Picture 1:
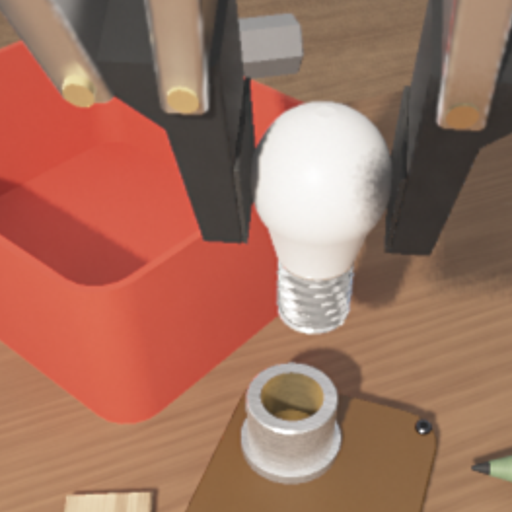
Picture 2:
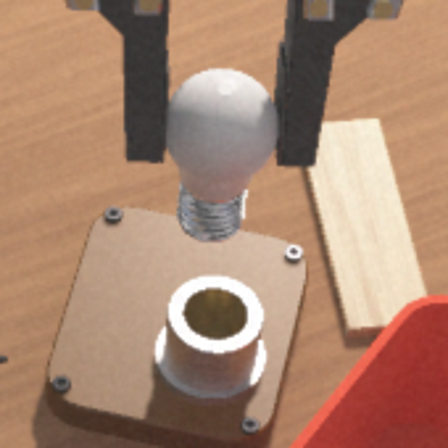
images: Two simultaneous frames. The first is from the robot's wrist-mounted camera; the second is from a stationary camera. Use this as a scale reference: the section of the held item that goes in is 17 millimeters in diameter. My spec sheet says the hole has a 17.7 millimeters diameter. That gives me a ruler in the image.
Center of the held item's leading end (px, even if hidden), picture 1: (312, 310)
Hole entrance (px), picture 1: (292, 396)
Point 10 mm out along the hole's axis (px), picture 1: (292, 371)
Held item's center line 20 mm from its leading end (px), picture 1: (317, 241)
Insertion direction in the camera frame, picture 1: [-0.01, 0.64, 0.77]
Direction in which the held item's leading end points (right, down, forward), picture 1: [-0.01, 0.64, 0.77]
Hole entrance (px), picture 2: (215, 313)
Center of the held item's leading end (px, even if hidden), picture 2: (209, 218)
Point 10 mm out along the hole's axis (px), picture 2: (218, 290)
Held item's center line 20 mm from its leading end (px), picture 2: (215, 167)
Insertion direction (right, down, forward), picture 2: [-0.06, 0.57, 0.82]
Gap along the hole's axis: 35.5 mm
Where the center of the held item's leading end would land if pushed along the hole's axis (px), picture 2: (198, 303)
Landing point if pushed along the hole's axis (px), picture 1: (307, 406)
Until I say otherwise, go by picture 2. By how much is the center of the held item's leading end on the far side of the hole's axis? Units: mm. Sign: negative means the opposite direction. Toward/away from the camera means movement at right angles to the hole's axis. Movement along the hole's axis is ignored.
2.7
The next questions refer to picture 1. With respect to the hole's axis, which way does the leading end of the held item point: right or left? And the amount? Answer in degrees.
0 deg
